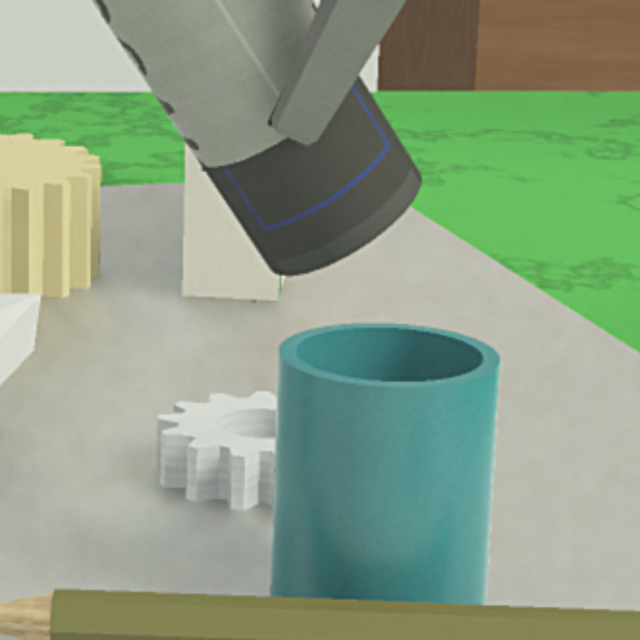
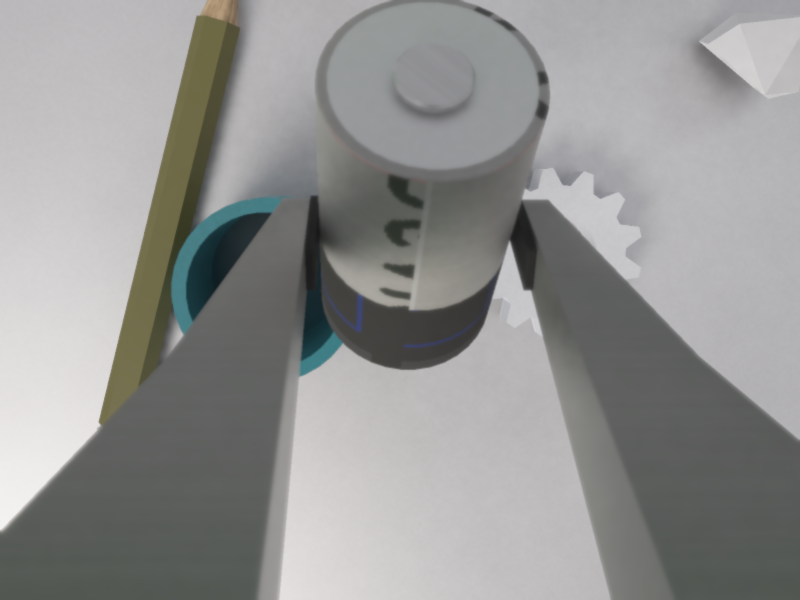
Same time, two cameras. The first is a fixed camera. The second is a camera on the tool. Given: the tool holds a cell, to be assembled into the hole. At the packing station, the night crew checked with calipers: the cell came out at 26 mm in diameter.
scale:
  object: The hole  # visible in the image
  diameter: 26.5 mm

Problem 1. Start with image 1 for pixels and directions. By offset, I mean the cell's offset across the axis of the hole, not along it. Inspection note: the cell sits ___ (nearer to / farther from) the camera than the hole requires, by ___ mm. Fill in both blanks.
Farther from, 21 mm

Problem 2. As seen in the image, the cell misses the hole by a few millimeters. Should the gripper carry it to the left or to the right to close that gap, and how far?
To the right, 7 mm

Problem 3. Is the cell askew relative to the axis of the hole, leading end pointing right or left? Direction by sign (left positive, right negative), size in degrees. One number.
-32.7

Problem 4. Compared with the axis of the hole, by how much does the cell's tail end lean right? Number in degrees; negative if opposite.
-32.7

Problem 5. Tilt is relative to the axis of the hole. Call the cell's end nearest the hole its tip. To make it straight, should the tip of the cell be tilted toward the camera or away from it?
The tip should be tilted 10.4° toward the camera.
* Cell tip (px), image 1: [346, 222]
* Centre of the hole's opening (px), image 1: [389, 353]
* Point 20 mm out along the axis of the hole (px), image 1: [395, 214]
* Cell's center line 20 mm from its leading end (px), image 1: [274, 111]
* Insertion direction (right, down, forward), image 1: [-0.05, 0.94, 0.34]
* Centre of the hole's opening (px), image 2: [265, 291]
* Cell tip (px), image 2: [405, 293]
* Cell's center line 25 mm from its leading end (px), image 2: [417, 205]
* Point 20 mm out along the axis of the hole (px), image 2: [256, 306]
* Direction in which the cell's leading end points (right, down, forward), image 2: [-0.06, 0.46, 0.89]
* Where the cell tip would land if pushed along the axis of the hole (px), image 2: [400, 285]
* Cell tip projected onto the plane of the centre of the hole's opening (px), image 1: [342, 309]

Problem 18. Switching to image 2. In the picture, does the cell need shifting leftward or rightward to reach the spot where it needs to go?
It needs shifting leftward.

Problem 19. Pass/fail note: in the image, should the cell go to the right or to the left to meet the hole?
To the left
